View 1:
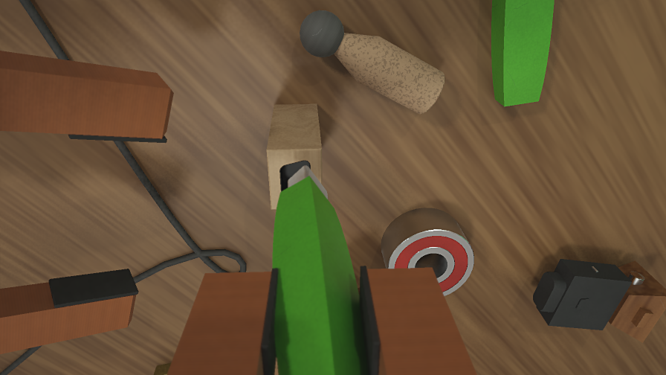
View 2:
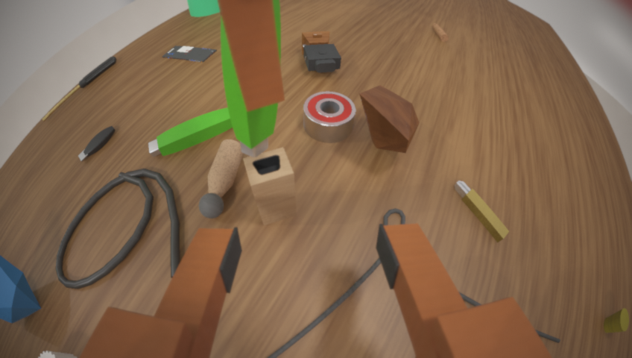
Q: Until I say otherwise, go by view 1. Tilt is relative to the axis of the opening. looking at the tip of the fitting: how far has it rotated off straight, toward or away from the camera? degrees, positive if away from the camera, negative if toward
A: -6°

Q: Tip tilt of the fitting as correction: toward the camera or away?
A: As correction, the tip should be tilted 6° away from the camera.

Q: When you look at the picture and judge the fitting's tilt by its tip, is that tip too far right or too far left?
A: The tip is too far left.

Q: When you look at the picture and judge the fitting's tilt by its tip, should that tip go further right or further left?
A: The tip should go further right.

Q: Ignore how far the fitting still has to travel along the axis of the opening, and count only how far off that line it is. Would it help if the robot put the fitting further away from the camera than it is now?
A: Yes

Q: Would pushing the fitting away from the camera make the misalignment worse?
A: No

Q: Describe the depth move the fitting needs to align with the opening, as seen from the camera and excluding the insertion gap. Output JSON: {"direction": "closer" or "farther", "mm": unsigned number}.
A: {"direction": "farther", "mm": 3.7}

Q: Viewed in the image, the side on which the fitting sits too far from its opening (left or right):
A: Right

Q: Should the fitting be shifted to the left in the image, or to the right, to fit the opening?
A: It should be shifted to the left.

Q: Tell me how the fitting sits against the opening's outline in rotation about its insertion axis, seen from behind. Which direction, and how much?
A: Counterclockwise, 31 degrees

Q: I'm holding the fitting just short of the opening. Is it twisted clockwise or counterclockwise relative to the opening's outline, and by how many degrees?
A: Counterclockwise, 31 degrees.

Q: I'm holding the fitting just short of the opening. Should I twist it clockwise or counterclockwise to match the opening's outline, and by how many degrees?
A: Clockwise, 31 degrees.
